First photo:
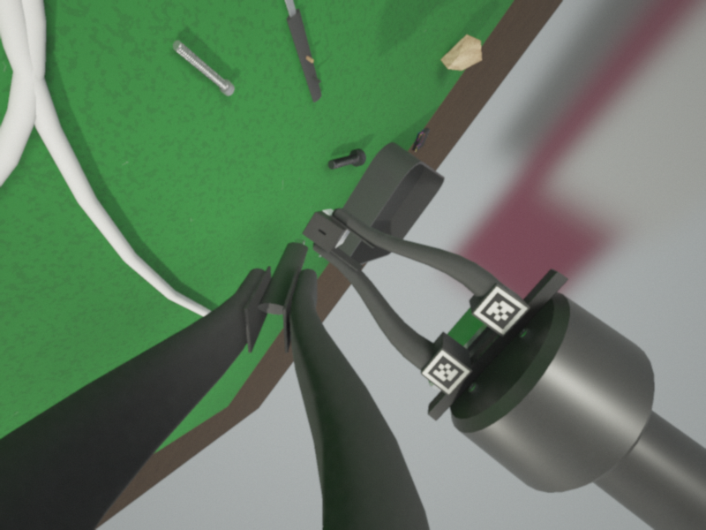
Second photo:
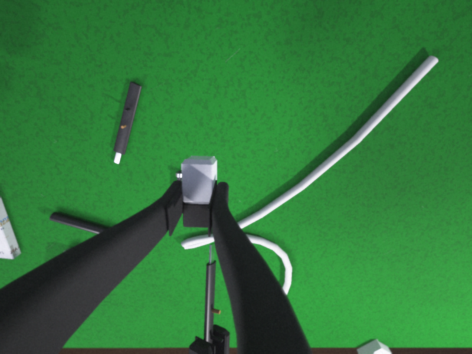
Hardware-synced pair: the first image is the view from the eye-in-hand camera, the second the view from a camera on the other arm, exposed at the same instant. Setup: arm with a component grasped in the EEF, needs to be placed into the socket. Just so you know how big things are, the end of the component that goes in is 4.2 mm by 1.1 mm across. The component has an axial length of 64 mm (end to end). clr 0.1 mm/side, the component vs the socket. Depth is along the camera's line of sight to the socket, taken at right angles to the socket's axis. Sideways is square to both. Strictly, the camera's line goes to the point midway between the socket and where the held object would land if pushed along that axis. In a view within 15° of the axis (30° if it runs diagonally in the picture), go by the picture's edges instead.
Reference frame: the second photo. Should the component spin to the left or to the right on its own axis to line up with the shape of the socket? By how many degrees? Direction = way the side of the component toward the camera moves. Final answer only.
21° right

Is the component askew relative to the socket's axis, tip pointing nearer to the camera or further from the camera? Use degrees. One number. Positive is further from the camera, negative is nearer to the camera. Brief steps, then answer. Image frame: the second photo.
Tip at [212, 243]
30 mm back along its center line: [209, 304]
If it were straight, that would be at [211, 294]
The difference has a component of 11.4 px nearer to the camera
At about 1.46 px/mm, that's 11.4 / 1.46 = 7.8 mm
Its back end leans asin(7.8 / 30) = 15° that way, so its tip points further from the camera
Answer: 15

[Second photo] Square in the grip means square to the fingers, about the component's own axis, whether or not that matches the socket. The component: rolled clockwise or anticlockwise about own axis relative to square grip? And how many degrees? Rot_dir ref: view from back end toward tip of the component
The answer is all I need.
11° clockwise

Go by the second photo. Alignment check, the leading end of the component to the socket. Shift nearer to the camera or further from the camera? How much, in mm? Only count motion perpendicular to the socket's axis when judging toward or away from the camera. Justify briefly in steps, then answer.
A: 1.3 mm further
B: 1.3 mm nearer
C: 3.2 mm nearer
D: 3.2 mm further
The second photo: tip at [212, 243], socket at [200, 220]
The first photo: tip at [300, 240], socket at [322, 232]
Let g be the gap along the axis, d the offset away from the second photo's camera, and s the offset to the right in the second photo
s ≈ 5.4 mm
In the second photo it looks 12.1 mm out along the axis: 0.92 g - 0.4 d + 0.01 s = 12.1
In the first photo it looks -0.5 mm across the axis (down is positive): -0.9 d + 0.44 s = -0.5
Solving: g = 14.5 mm, d = 3.2 mm
Answer: C

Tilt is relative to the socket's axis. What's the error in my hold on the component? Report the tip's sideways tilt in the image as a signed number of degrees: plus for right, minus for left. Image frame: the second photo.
2°

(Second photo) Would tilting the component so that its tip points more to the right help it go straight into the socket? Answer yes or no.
no
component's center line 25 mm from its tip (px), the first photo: [292, 258]
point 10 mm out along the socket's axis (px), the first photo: [316, 234]
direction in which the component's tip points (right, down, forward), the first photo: [-0.05, -0.36, 0.93]
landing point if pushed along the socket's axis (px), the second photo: [212, 217]
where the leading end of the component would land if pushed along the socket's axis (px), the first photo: [310, 236]

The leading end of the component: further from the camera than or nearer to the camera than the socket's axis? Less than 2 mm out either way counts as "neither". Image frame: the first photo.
further

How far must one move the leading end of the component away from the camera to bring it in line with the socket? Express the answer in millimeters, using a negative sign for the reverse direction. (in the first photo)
-6.3

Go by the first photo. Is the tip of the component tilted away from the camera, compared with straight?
Yes

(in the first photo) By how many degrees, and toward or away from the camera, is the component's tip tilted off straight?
9 degrees, away from the camera.
